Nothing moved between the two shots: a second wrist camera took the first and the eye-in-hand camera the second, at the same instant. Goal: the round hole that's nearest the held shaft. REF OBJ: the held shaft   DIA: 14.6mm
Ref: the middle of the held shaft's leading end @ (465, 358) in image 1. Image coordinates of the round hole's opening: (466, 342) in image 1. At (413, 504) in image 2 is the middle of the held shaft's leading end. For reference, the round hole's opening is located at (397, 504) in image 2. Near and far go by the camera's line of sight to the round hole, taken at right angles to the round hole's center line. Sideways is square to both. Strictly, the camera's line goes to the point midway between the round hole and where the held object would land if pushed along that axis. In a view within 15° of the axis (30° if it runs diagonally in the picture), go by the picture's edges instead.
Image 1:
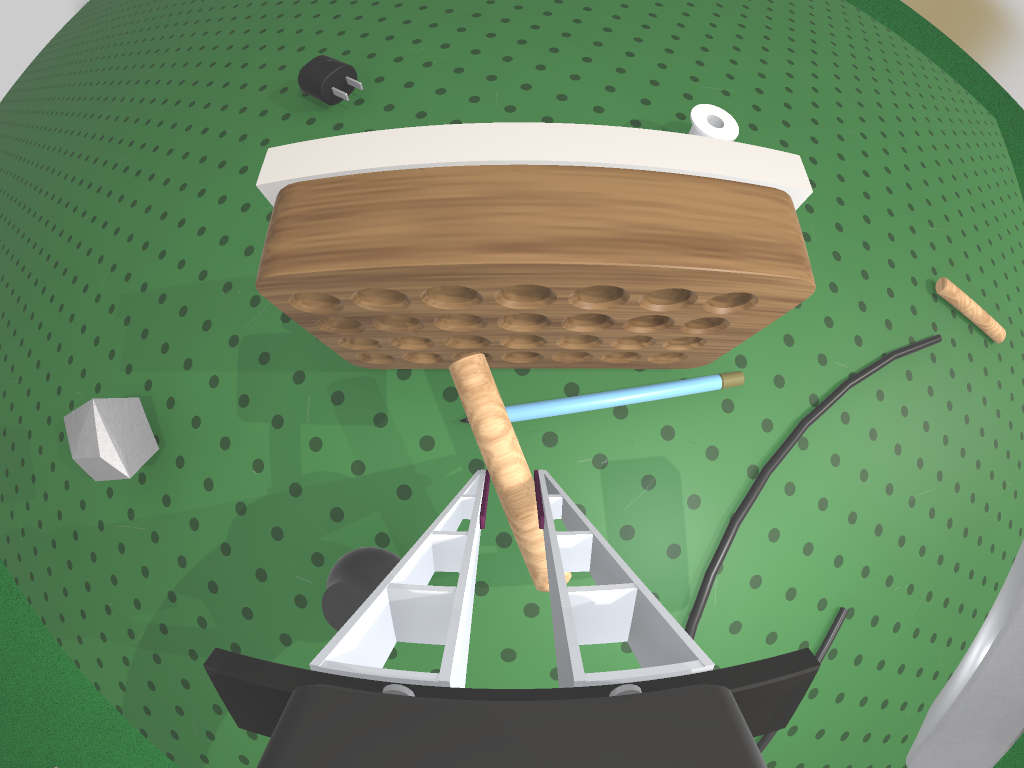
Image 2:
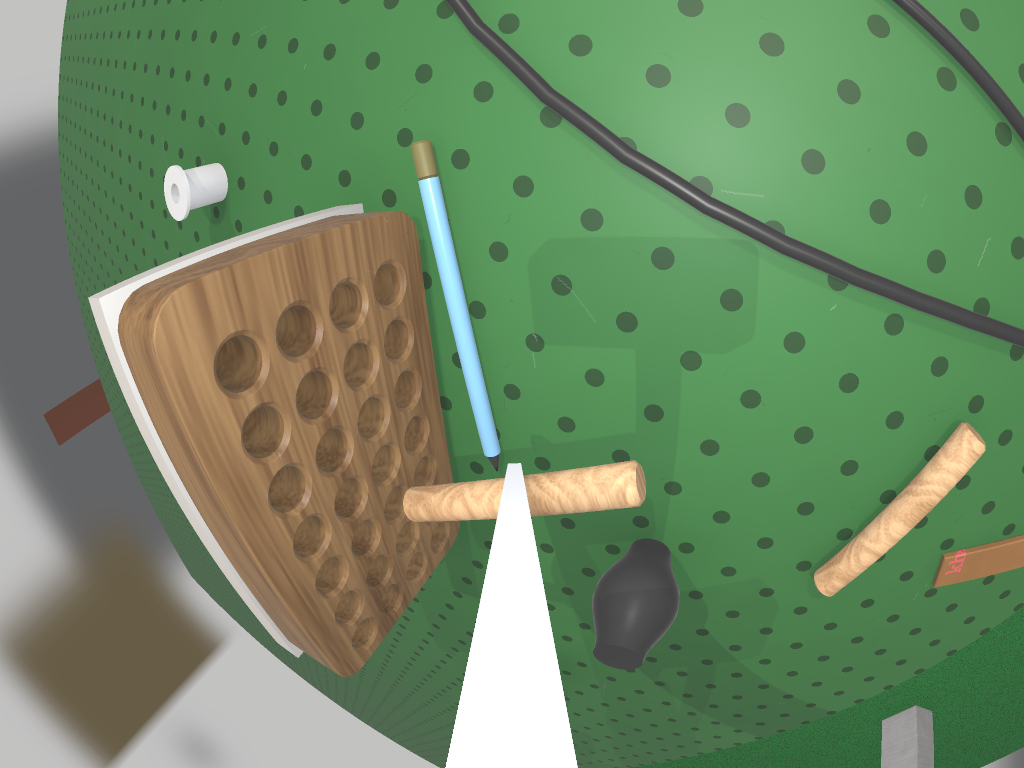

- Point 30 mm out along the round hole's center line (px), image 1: (465, 421)
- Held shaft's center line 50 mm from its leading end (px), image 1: (513, 480)
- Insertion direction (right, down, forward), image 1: [0.00, -0.98, 0.21]
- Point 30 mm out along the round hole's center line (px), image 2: (460, 526)
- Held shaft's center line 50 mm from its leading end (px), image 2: (518, 496)
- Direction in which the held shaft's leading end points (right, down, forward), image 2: [-0.86, 0.20, 0.47]
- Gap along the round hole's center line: 5.3 mm
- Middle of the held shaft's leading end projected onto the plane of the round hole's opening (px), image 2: (403, 500)
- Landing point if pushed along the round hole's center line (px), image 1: (465, 345)
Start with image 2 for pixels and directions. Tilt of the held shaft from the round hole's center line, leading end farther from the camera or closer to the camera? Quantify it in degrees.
Farther, 15 degrees
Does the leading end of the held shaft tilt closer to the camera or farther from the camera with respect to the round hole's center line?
Farther
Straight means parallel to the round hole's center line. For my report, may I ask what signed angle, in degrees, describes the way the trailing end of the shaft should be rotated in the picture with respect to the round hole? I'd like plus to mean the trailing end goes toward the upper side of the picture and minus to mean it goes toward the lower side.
-16°
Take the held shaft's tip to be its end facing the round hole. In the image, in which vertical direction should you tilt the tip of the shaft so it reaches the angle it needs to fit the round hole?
Up
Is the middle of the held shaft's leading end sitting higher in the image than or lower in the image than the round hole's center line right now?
Higher
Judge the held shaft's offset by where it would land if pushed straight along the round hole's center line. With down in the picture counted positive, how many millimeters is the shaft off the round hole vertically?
-2.2 mm
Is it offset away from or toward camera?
Away
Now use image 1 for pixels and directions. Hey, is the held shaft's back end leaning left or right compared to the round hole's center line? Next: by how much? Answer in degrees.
Right, 22 degrees
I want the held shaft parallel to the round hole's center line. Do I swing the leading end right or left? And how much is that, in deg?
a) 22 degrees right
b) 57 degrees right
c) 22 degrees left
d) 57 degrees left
a
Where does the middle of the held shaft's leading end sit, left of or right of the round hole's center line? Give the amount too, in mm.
Left, 0.5 mm
